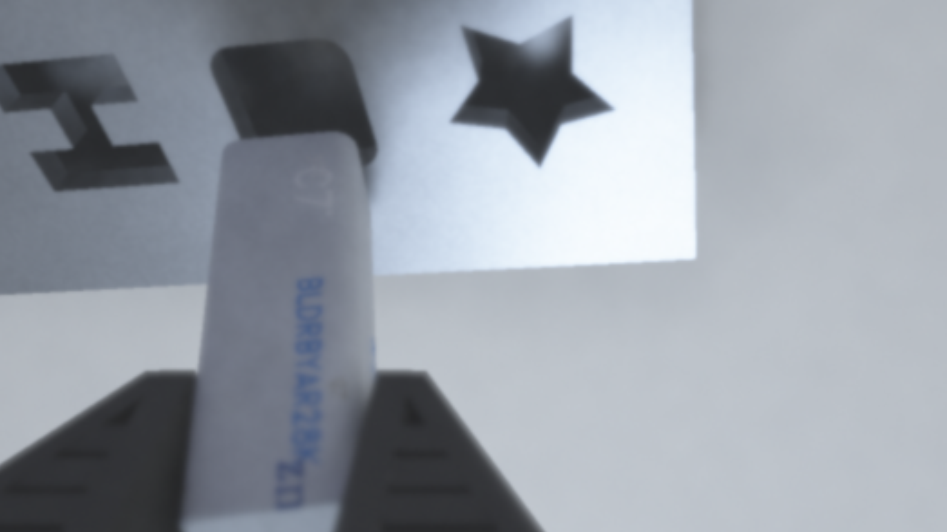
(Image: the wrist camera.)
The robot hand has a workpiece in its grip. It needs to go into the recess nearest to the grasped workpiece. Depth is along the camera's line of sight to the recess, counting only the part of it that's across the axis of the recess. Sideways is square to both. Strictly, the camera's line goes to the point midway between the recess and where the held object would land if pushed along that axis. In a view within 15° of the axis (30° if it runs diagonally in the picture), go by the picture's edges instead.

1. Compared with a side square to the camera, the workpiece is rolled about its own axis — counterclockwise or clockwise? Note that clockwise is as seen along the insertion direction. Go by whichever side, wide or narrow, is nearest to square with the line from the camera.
counterclockwise

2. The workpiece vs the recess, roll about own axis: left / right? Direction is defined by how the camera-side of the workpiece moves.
right
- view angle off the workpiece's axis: 41.4°
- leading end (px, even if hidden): [300, 185]
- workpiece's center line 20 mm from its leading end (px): [296, 310]
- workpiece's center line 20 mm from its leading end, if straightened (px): [251, 297]

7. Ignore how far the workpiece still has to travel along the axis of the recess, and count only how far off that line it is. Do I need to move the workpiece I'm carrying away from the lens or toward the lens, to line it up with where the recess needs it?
I need to move it toward the lens.

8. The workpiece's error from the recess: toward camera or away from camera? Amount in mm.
Away from camera, 7 mm.
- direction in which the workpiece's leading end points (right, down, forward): [-0.14, -0.80, 0.58]
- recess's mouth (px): [296, 110]

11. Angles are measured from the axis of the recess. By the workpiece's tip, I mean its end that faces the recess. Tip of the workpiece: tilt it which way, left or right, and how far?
13.5° to the right
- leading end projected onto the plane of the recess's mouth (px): [307, 168]
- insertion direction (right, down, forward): [0.07, -0.74, 0.67]
